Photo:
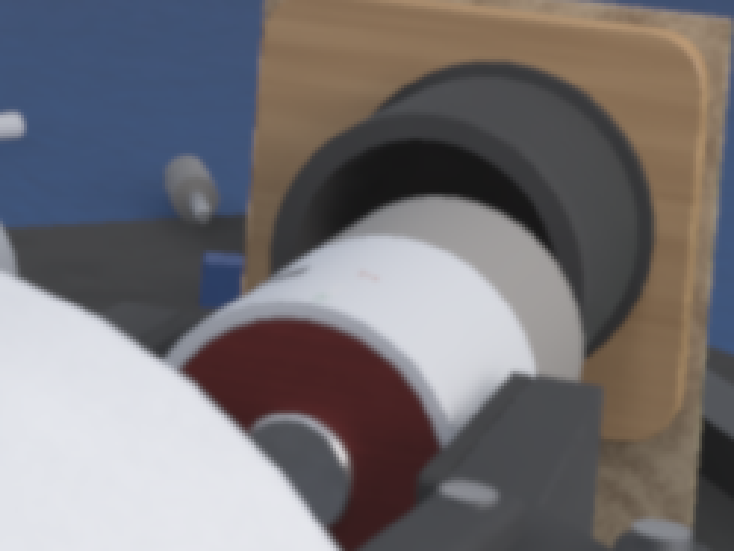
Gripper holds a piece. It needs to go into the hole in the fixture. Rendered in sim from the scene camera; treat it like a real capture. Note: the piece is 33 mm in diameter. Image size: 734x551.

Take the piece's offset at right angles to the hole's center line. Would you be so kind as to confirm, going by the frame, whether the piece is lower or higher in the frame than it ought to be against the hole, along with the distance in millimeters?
Lower, 3.9 mm
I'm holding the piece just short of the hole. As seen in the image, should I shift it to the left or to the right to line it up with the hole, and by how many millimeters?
To the left, 6.3 mm
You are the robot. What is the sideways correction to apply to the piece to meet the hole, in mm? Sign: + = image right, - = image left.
-6.3 mm
